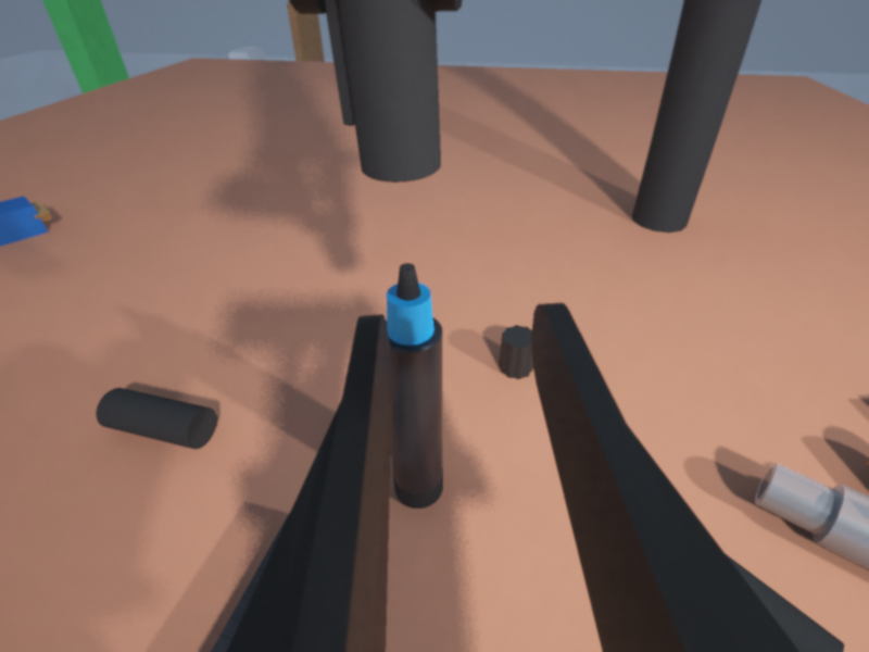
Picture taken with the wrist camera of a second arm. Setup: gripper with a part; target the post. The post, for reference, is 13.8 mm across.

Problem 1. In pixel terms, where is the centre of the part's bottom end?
(401, 167)
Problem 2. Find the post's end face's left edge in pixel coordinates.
(399, 267)
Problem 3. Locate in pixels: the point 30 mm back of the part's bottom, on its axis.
(387, 6)
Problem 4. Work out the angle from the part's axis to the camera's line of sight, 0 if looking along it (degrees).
70°
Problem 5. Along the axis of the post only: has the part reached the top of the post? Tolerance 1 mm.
No
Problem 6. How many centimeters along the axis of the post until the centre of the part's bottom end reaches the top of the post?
2.88 cm
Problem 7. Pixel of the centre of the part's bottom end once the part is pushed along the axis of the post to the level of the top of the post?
(407, 276)
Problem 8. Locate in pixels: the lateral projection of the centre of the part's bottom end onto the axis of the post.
(401, 159)
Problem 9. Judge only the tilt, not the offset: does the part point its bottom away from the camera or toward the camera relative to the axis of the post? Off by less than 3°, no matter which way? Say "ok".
ok
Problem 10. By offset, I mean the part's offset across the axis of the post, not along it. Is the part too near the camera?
Yes
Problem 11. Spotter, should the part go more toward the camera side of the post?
No
